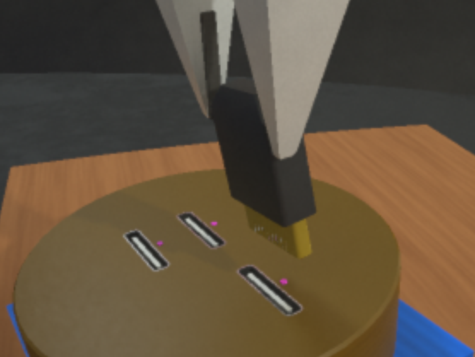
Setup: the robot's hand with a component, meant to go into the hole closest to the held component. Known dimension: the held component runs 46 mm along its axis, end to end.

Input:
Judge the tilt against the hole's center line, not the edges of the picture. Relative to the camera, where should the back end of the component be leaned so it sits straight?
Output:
Toward the camera

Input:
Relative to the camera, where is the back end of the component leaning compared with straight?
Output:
Away from the camera

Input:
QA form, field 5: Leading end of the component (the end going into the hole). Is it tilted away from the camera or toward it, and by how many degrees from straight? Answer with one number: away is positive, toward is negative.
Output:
-3°

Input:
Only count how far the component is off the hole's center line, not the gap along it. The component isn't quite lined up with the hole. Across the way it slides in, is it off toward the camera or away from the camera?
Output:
away

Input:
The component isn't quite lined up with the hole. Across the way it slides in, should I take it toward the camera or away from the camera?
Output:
toward

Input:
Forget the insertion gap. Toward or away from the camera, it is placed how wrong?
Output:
Too far away from the camera

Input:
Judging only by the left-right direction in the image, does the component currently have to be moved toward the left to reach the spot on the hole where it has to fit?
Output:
Yes

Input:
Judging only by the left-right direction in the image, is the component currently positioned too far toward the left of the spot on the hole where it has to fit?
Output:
No

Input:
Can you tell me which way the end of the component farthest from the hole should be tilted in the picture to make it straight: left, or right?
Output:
Right

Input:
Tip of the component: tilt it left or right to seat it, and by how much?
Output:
Left by 7°

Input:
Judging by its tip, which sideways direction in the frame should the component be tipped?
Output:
Left
